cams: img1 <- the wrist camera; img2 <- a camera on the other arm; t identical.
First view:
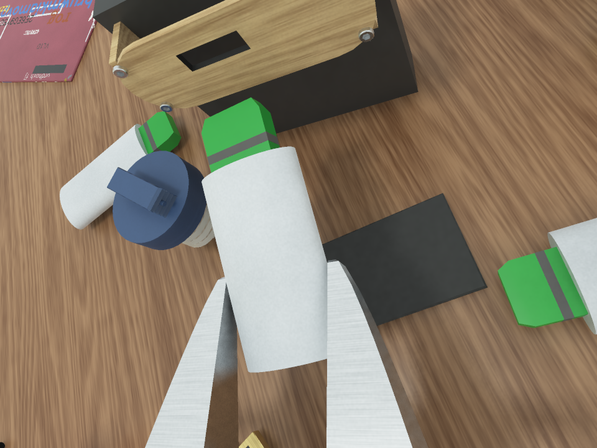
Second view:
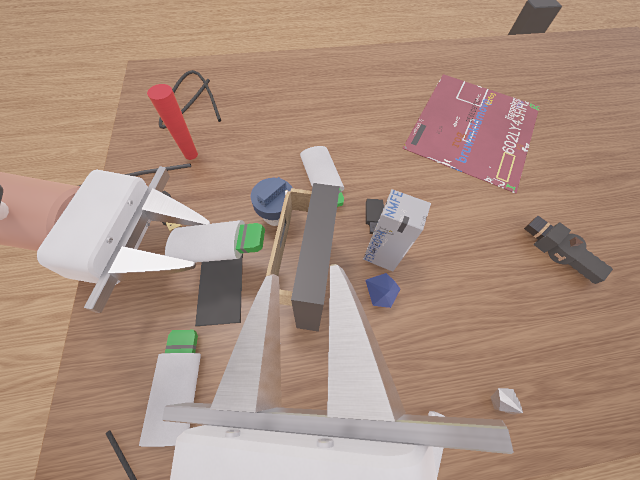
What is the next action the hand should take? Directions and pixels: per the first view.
Swing the grasped workpiece's tail end 14.5° to the left and 9.2° nearer to the camera, pivoting on its leading end. Move the grasped workpiece 6.4 mm to the left and 9.0 mm nearer to the camera. Then guide it straight in.
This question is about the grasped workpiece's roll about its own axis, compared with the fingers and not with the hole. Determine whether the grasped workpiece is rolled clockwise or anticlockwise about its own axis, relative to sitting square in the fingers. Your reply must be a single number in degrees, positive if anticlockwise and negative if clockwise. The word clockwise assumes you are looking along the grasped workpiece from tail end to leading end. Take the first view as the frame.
-0.9
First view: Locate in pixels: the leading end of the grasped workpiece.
(232, 111)
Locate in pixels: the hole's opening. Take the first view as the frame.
(213, 52)
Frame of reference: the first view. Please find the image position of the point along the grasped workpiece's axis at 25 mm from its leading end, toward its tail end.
(251, 184)
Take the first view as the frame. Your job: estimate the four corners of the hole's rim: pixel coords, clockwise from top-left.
(175, 55), (236, 30), (250, 48), (192, 71)
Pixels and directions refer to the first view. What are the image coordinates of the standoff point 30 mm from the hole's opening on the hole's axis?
(210, 136)
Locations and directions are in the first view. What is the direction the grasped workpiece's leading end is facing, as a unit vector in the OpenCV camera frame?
[-0.26, -0.96, 0.13]
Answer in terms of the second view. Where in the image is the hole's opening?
(279, 232)
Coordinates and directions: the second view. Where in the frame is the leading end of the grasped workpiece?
(262, 236)
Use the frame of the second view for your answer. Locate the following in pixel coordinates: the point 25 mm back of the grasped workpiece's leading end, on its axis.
(233, 239)
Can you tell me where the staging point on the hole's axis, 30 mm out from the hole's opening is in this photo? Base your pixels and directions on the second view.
(240, 226)
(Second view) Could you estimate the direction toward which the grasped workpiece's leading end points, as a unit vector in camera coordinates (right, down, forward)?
[0.97, -0.09, -0.23]
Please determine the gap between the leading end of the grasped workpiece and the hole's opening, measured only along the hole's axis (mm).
14.8
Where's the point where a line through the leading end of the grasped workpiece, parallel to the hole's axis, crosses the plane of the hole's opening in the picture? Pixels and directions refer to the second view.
(281, 239)
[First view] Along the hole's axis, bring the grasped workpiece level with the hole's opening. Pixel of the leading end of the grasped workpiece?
(233, 73)
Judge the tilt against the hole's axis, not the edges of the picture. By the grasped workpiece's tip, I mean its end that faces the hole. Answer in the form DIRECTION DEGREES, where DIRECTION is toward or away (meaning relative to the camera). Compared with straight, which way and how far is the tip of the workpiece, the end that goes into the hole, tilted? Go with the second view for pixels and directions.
toward 11.2
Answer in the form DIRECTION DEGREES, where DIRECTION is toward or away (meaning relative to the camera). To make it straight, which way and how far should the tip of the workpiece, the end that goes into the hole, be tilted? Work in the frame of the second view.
away 11.2
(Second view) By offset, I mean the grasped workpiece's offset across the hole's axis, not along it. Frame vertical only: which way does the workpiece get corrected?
Toward the top
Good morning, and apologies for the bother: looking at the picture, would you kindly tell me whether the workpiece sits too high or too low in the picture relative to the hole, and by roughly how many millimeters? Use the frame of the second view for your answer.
Too low, by 5.1 mm
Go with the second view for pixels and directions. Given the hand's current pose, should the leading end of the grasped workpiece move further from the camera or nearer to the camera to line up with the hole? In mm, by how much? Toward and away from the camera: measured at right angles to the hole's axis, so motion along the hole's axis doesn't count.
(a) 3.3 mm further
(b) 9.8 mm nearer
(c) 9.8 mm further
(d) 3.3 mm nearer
b
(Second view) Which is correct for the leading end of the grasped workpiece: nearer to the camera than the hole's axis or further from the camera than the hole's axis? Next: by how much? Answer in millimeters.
9.8 mm further
